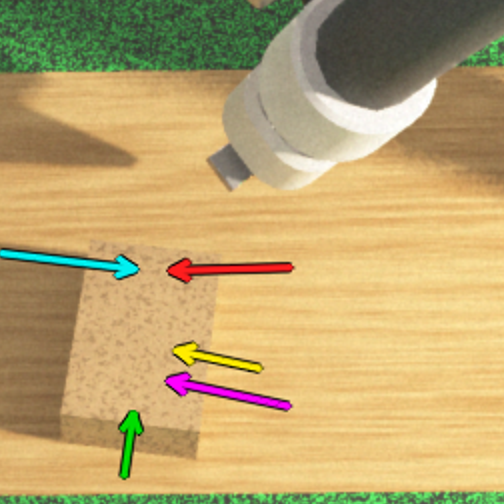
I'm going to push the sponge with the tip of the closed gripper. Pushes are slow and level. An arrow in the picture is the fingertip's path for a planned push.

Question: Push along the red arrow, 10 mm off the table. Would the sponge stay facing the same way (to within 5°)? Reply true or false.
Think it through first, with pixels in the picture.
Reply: The push goes from (289, 267) to (171, 270).
In the picture, it goes mostly left.
The center of mass is at (142, 347). Projected to the push's height, it's at (142, 352).
The push's line passes above the center of mass.
Pushing left, above the center of mass, turns it counterclockwise.
Answer: false
